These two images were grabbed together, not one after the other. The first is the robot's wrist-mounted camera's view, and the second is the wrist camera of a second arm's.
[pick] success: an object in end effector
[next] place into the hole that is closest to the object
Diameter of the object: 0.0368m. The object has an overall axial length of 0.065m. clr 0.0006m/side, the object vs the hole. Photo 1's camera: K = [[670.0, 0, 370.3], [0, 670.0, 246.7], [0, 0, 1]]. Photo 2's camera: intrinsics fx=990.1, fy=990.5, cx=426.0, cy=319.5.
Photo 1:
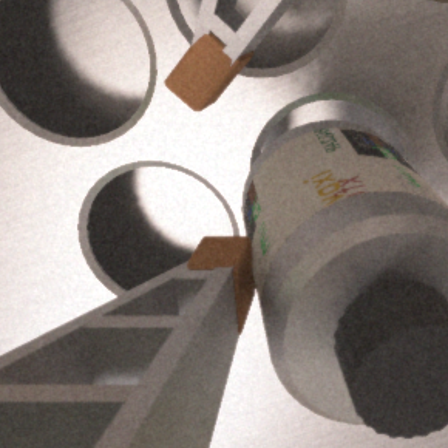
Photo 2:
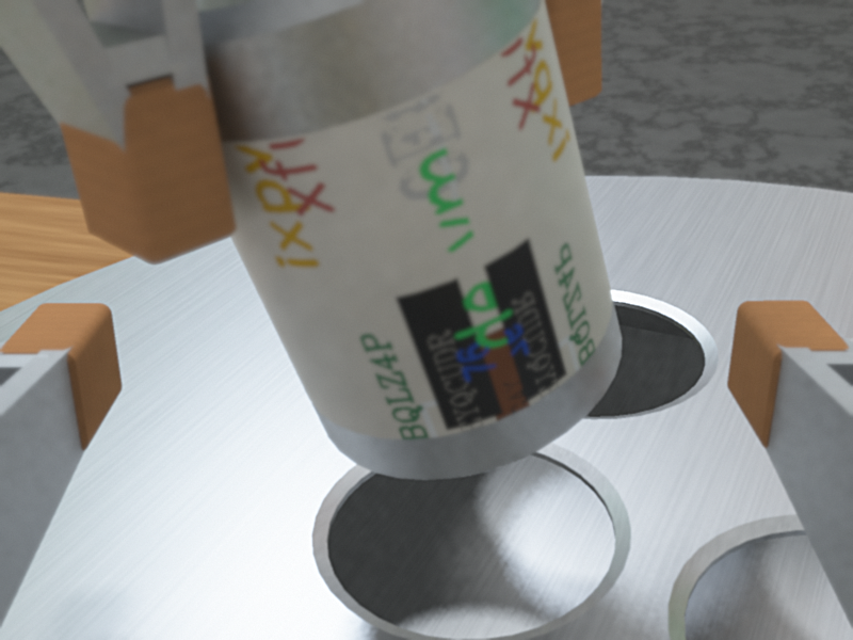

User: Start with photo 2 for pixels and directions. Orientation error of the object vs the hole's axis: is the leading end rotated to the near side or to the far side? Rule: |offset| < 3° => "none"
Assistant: far side
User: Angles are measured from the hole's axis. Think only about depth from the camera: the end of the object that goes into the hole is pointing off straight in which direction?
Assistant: Away from the camera
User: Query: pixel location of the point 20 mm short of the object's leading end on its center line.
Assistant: (422, 239)
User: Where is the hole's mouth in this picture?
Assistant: (469, 522)
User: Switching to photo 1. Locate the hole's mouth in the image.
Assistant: (333, 177)
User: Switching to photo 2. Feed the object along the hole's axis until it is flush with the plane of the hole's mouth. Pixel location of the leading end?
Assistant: (476, 525)
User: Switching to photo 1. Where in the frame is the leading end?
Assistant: (326, 200)
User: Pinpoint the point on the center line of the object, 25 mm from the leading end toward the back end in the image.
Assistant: (352, 250)
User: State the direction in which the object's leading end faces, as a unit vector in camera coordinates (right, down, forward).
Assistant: [-0.24, -0.43, 0.87]
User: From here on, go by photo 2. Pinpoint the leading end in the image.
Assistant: (470, 376)
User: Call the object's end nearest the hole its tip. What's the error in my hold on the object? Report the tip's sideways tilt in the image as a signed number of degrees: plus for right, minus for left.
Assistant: 14°
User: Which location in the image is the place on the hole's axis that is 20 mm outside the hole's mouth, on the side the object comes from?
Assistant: (464, 397)
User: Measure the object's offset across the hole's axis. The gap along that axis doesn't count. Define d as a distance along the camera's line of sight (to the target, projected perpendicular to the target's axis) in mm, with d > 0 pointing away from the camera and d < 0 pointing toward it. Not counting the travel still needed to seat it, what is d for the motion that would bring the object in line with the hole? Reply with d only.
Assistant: 0.6
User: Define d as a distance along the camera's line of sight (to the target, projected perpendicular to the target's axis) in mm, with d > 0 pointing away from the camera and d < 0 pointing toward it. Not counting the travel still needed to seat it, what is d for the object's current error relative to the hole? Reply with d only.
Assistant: -0.6
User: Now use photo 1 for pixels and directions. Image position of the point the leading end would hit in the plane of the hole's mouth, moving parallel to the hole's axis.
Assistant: (332, 173)
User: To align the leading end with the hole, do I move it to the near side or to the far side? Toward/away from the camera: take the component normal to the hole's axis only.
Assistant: far side
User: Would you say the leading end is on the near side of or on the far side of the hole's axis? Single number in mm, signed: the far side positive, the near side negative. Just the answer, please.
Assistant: -1.0
